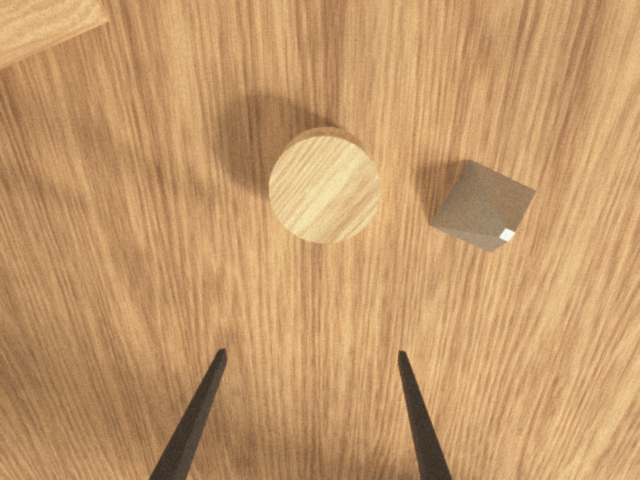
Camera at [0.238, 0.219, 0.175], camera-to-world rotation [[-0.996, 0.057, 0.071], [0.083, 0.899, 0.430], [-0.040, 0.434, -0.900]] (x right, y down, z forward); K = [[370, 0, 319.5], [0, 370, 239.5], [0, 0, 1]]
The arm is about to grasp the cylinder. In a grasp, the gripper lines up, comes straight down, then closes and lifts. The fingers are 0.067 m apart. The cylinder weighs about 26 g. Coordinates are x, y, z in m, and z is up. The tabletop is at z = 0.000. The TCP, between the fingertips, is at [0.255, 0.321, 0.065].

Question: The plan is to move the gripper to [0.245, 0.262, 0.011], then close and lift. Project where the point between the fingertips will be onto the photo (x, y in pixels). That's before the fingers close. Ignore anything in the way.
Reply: [327, 168]

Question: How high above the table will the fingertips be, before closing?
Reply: 0.011 m

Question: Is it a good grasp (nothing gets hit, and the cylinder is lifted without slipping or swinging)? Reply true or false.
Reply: true

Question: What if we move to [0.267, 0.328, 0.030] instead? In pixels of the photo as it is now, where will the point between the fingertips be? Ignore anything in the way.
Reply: [291, 314]

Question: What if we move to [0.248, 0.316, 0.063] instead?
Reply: [326, 340]
